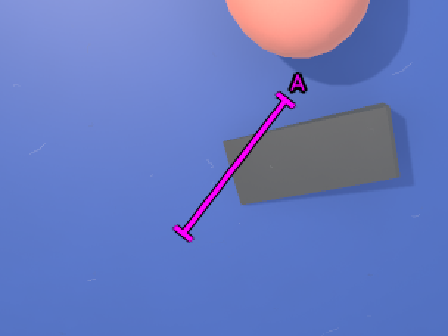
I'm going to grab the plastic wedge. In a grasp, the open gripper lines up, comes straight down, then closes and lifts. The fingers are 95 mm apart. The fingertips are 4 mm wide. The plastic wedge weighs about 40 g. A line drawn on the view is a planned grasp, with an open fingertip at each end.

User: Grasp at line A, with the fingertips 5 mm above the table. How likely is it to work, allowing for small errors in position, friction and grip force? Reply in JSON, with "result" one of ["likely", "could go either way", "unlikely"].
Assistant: {"result": "unlikely"}
